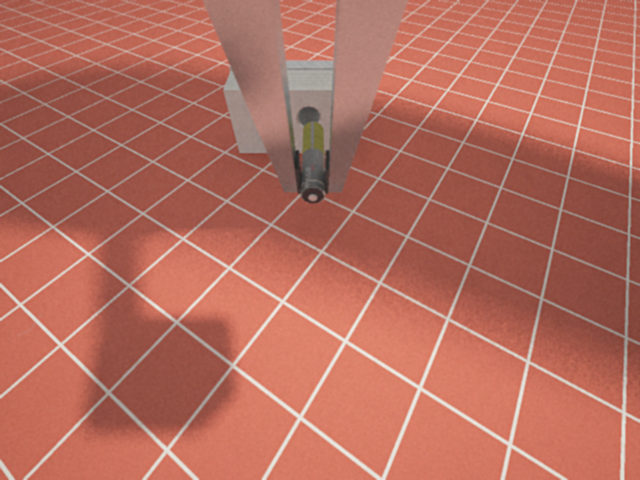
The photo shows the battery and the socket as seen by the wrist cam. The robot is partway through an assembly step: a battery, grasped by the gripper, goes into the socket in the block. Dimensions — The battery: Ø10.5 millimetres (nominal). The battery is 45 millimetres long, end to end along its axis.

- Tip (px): (313,130)
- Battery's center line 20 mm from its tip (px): (313,157)
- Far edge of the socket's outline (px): (308,128)
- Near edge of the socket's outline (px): (309,107)
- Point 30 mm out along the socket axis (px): (307,152)
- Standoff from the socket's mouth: 18 mm
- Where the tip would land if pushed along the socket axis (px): (313,111)
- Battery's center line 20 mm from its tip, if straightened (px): (312,155)

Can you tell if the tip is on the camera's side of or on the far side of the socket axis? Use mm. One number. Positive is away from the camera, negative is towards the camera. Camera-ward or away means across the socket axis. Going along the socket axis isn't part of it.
-4

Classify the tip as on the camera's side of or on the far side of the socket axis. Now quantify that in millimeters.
4 mm to the camera's side

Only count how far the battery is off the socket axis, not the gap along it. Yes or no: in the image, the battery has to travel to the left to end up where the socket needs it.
Yes

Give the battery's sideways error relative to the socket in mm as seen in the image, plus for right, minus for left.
+3 mm

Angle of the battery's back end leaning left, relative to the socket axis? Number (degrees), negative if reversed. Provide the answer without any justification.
-1

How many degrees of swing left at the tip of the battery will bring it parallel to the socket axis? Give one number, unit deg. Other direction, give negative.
-1

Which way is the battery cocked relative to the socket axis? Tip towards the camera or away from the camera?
Towards
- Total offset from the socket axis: 5 mm
